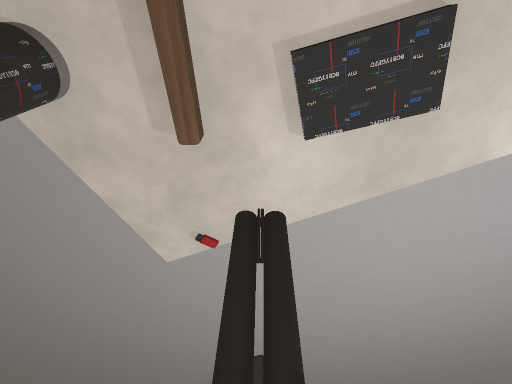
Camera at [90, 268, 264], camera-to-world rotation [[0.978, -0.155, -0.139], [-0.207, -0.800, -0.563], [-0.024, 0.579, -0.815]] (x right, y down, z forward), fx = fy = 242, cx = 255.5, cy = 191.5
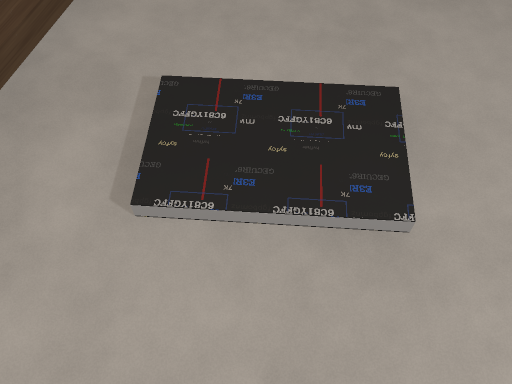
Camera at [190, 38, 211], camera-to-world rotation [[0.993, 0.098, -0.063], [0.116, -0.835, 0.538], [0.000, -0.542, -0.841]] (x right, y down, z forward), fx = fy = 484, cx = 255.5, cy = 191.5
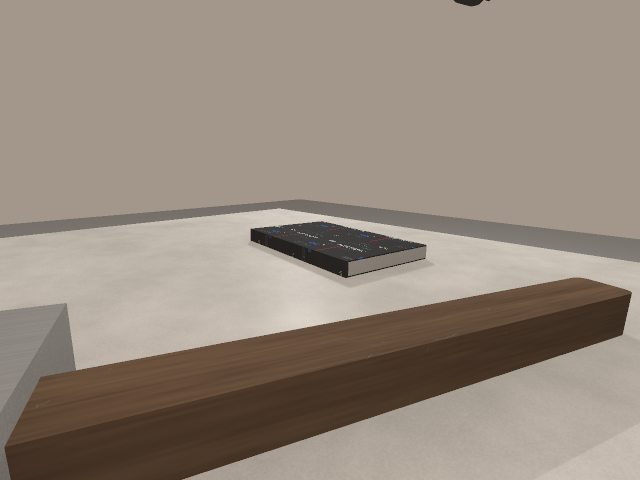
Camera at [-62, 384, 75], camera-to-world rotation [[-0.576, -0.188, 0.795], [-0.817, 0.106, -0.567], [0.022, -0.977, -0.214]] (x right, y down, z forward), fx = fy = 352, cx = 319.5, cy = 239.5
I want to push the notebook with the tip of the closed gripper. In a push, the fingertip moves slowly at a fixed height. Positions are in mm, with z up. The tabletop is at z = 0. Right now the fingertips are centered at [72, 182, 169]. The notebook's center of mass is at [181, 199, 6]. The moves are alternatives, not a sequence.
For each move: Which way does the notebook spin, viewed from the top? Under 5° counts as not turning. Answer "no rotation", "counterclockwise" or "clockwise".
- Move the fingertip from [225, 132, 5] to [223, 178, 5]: counterclockwise
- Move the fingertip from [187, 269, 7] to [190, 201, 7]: clockwise
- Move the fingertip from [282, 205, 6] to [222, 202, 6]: no rotation
